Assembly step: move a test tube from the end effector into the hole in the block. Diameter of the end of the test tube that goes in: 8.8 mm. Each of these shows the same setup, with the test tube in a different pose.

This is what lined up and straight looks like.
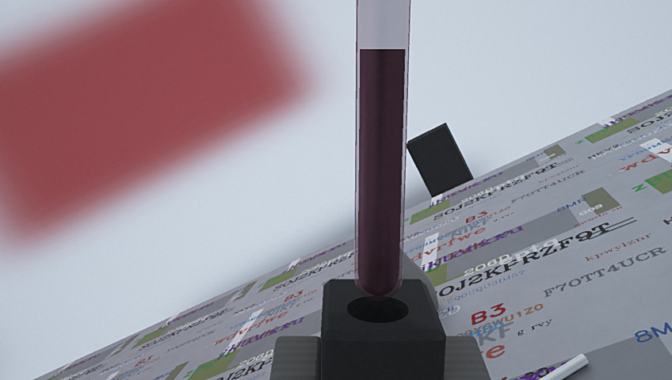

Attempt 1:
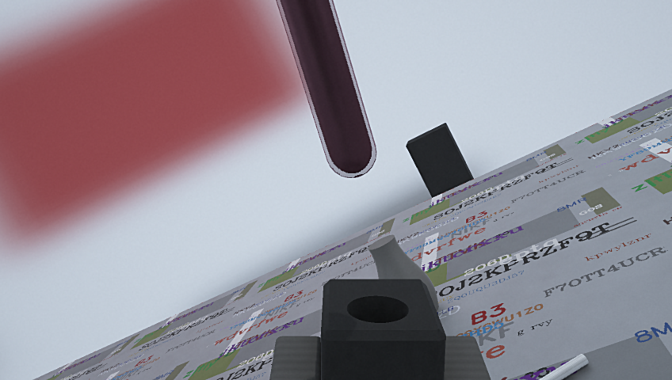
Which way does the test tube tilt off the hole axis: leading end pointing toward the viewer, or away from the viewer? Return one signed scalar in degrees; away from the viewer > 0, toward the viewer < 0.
2.2
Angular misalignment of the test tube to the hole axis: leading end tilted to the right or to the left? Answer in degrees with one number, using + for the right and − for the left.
17.0
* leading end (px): (358, 176)
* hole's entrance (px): (377, 308)
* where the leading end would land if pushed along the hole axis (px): (357, 309)

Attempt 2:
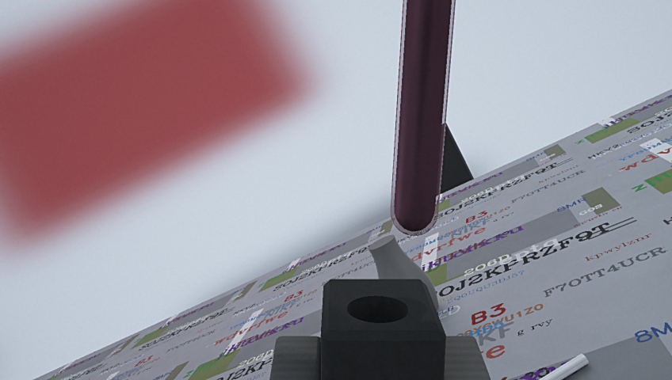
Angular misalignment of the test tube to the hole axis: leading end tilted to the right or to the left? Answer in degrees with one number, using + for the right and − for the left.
-2.1
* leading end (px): (412, 234)
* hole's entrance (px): (377, 308)
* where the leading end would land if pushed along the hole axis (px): (410, 299)

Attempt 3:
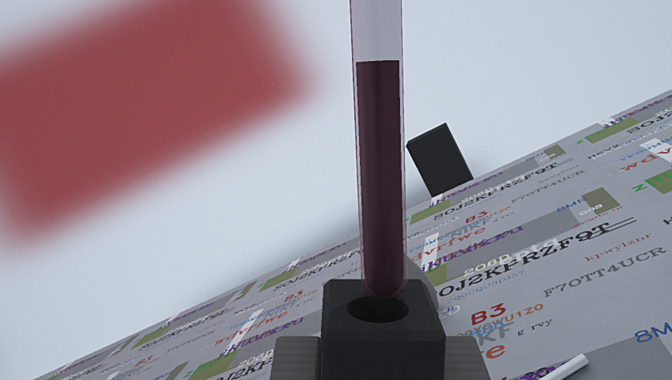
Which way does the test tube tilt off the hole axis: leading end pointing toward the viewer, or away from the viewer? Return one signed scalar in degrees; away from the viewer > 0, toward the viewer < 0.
0.7
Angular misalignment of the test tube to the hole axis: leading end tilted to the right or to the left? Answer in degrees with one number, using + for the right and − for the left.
2.8
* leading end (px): (384, 297)
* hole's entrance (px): (377, 308)
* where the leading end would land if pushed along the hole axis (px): (384, 298)

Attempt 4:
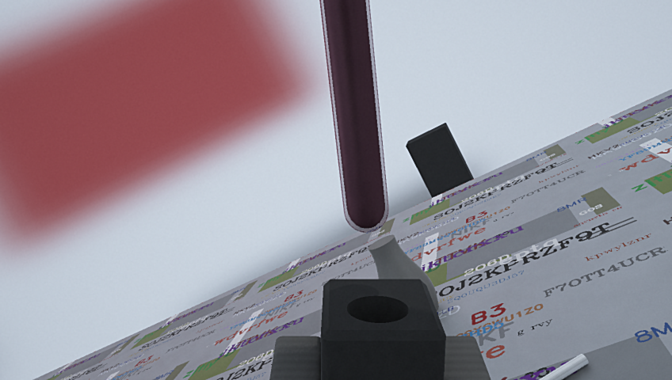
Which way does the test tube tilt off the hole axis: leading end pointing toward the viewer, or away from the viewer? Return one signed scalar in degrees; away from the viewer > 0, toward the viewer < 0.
1.7
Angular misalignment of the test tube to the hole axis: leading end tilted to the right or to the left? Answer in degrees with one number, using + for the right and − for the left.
6.4
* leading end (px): (368, 231)
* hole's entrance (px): (377, 308)
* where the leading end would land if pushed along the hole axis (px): (367, 287)

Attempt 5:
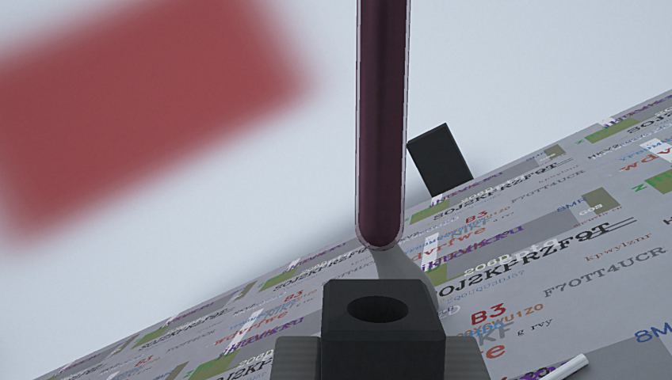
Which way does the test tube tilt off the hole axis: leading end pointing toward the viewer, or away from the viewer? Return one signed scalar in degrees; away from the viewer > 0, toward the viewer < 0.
0.0
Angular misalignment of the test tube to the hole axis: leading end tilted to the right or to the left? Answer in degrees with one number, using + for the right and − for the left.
0.0
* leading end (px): (378, 249)
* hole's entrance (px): (377, 308)
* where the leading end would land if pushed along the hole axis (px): (377, 308)

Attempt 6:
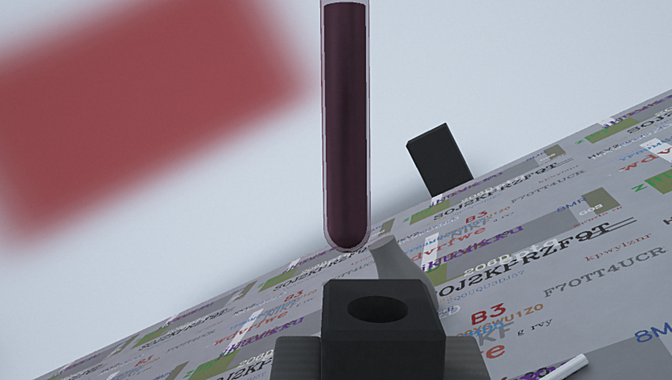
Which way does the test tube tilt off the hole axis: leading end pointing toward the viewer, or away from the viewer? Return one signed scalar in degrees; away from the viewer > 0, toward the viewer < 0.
-7.6
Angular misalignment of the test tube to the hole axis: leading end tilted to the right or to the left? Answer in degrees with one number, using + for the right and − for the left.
1.1
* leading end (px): (347, 252)
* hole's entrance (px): (377, 308)
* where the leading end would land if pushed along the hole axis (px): (347, 301)

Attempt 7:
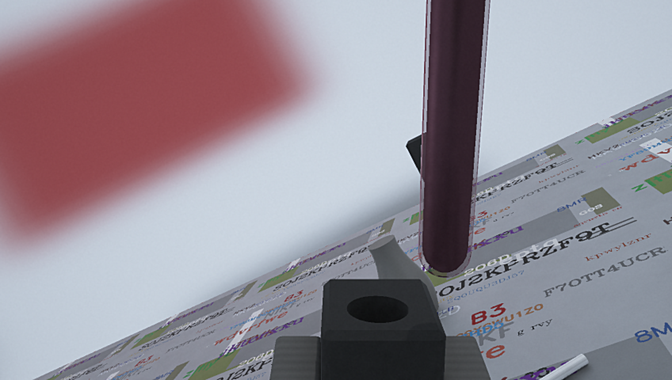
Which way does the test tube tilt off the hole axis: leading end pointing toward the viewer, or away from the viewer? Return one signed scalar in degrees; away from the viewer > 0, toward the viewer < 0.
8.8
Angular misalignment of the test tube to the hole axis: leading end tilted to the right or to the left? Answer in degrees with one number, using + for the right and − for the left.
0.2
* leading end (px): (443, 273)
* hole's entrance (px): (377, 308)
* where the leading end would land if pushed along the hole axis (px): (441, 325)
